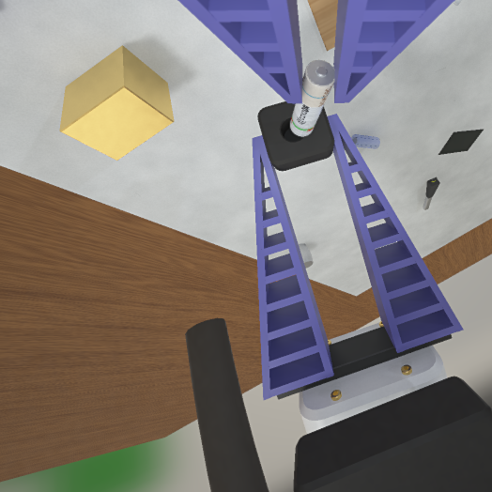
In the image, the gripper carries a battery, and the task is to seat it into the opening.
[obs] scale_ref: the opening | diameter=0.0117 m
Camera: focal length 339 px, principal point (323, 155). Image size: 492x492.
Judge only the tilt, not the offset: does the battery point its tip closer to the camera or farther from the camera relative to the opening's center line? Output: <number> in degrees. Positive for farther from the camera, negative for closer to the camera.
-3
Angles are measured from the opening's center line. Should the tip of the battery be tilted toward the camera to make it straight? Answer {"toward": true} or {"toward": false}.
{"toward": false}
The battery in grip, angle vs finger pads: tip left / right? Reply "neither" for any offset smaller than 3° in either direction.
Left
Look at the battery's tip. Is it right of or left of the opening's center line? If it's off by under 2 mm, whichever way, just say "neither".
Right
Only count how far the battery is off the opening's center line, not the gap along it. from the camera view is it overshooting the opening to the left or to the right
to the right
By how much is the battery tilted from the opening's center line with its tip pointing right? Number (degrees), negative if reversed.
-12
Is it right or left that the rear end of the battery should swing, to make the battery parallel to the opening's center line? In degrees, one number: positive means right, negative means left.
-12
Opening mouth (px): (293, 129)
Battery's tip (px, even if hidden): (301, 125)
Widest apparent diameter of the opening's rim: 25 px
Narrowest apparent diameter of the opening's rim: 24 px
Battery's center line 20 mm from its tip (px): (309, 105)
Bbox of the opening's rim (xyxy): [280, 117, 306, 141]
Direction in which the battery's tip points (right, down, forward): [-0.21, 0.31, 0.93]
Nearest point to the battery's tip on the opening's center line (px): (292, 126)
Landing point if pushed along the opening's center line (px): (302, 128)
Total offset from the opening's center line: 4.0 mm
